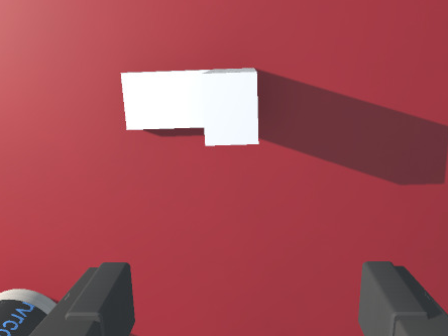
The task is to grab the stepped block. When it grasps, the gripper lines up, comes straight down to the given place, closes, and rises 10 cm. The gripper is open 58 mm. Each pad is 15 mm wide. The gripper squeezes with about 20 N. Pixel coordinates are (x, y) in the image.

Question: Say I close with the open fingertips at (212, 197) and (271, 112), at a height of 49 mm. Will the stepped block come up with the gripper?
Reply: No.
